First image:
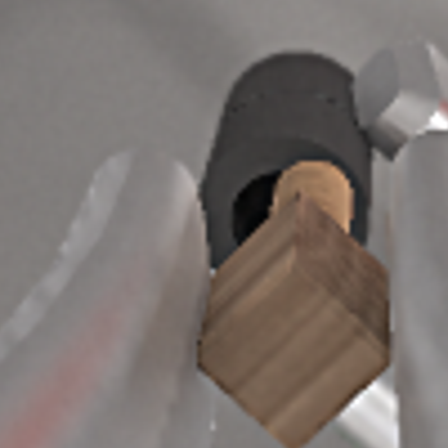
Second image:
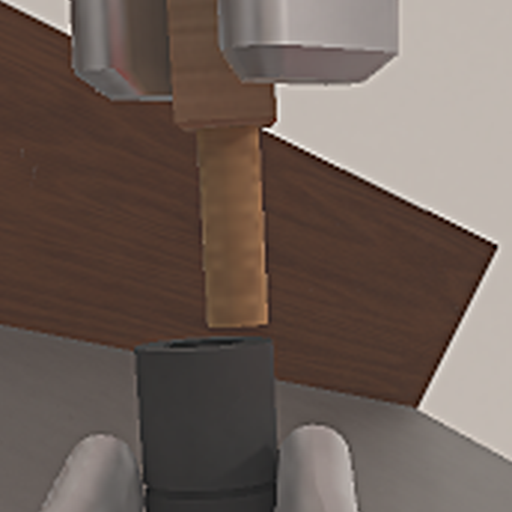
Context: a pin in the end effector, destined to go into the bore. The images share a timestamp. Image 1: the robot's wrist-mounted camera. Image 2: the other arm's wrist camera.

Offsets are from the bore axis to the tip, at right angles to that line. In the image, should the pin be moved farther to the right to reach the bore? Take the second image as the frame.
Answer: No
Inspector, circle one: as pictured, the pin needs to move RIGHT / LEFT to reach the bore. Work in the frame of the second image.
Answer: Left
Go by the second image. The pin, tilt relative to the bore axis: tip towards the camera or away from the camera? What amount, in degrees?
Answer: 0.0 degrees
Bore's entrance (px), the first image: (281, 220)
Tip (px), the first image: (313, 197)
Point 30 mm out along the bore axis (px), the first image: (252, 396)
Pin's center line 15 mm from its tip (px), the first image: (303, 274)
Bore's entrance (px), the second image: (203, 343)
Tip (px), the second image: (237, 324)
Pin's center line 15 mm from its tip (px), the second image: (228, 136)
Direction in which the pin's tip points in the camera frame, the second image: [0.06, 0.98, 0.21]
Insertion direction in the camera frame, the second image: [0.06, 0.98, 0.21]
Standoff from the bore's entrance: 1.4 mm
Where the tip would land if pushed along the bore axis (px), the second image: (238, 341)
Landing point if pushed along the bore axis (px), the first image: (314, 190)
